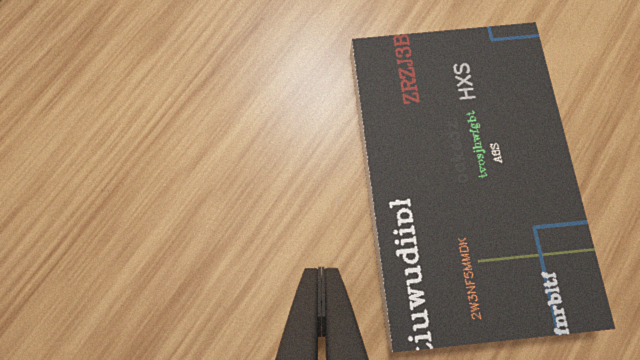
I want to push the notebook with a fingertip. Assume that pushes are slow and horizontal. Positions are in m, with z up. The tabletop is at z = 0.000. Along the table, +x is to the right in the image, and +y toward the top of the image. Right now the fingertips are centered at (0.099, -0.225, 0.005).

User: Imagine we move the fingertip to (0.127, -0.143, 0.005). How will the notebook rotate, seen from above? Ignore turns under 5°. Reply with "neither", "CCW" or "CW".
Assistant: CW
